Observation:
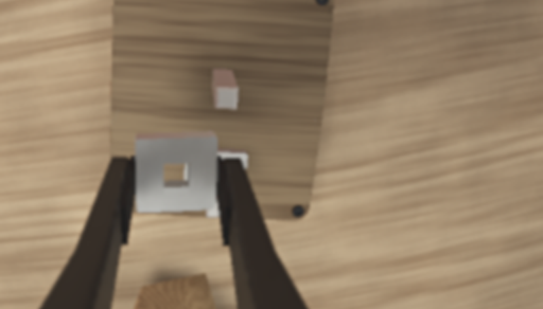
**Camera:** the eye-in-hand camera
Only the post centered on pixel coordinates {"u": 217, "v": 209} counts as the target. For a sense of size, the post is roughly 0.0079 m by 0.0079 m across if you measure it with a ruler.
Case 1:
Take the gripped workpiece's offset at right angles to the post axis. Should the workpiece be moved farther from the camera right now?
Yes
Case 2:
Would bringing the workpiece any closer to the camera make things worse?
Yes
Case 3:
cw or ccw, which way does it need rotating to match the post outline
cw
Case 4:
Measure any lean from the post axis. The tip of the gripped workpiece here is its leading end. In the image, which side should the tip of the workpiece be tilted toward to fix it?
Right
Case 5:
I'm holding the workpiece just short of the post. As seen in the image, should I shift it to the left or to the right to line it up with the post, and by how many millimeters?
To the right, 15 mm
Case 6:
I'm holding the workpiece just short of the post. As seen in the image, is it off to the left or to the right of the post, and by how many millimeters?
To the left, 15 mm
